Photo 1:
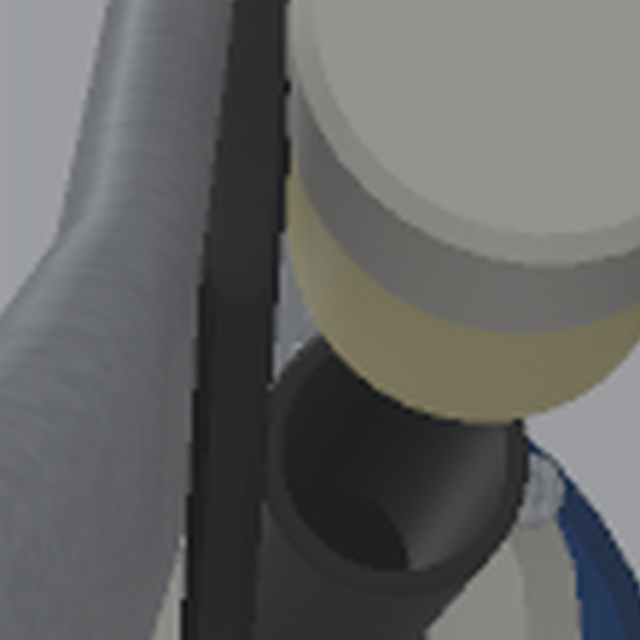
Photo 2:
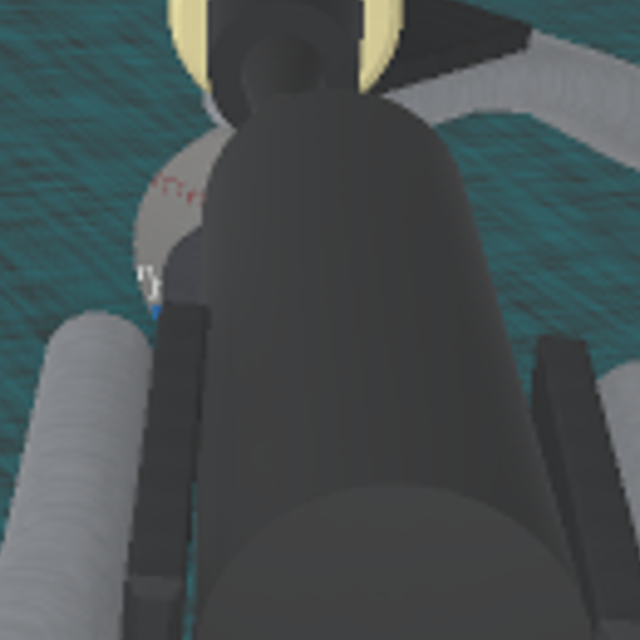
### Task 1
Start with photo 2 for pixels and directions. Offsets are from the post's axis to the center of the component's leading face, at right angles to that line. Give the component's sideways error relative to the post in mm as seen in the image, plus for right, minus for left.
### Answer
+2.3 mm
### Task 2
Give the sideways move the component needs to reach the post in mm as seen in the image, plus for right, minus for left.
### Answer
-2.3 mm
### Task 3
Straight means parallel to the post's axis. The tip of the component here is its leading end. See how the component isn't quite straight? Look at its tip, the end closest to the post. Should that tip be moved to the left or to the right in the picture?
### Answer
Right
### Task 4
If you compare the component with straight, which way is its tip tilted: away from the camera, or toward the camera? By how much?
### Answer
Away from the camera, 4 degrees
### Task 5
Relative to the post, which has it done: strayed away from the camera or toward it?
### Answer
toward
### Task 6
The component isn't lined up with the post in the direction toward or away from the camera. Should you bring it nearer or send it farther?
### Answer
Farther
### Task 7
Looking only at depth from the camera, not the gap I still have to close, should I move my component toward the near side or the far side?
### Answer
Toward the far side.
